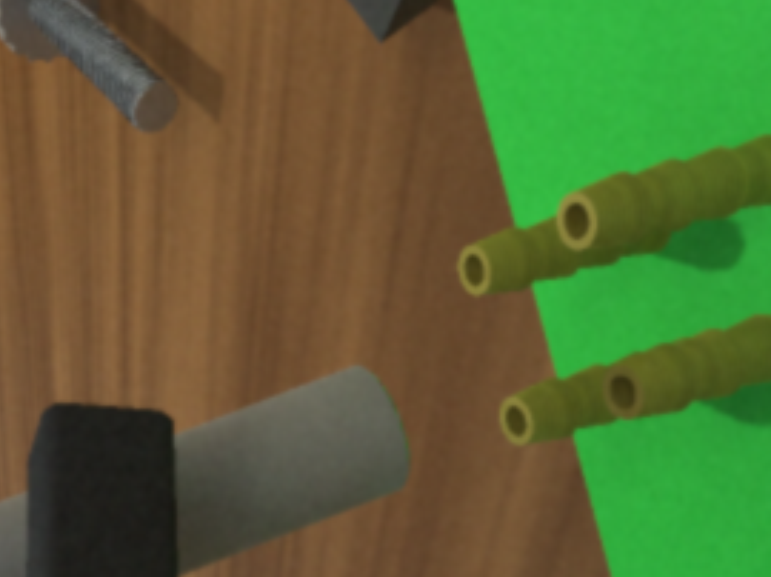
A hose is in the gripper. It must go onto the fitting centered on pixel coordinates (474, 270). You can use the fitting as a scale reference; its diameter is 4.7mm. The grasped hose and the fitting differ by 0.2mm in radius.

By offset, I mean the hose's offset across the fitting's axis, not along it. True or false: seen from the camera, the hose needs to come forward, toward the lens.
False
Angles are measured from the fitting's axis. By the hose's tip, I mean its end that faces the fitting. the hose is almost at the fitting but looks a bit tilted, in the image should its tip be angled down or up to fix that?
its tip should be angled down.
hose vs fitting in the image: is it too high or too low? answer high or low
low
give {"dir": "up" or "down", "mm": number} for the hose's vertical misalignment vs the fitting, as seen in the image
{"dir": "down", "mm": 8.6}
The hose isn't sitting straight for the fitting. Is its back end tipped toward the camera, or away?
Away
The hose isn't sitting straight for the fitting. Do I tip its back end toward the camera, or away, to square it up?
Toward
